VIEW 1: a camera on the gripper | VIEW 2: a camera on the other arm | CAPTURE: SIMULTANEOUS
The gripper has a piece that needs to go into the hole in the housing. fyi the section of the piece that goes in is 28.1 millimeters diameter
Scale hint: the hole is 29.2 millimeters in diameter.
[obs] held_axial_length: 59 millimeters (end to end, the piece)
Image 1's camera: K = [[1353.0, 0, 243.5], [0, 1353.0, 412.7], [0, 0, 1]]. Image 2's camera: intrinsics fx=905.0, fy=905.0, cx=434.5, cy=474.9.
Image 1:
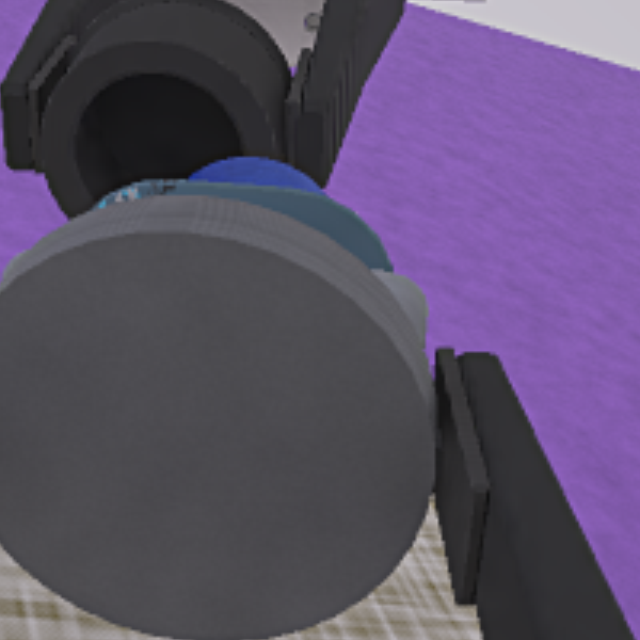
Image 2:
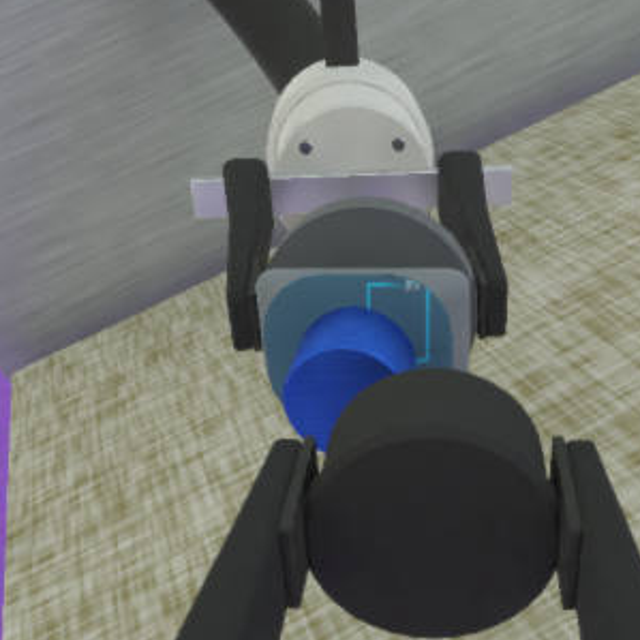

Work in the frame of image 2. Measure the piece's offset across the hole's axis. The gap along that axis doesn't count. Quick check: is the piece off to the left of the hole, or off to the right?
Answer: It's off to the left.
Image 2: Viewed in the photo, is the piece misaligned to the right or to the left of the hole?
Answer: Left
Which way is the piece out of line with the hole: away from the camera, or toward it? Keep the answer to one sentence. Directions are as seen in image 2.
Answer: It is out of line away from the camera.
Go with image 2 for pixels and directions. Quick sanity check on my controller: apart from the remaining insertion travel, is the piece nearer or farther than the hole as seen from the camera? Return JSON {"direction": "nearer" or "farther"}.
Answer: {"direction": "farther"}
